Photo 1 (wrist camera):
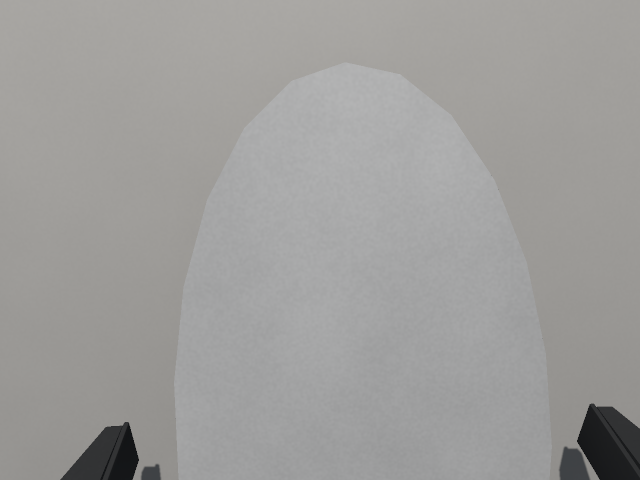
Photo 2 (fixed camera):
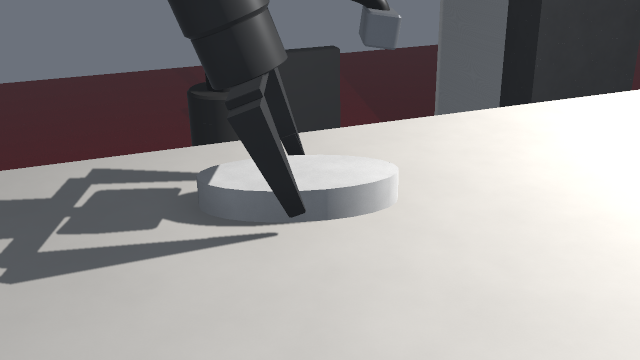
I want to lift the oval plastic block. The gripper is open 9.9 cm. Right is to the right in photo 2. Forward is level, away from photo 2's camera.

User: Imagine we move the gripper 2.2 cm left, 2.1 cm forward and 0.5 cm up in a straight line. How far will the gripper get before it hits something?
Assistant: About 1.9 cm
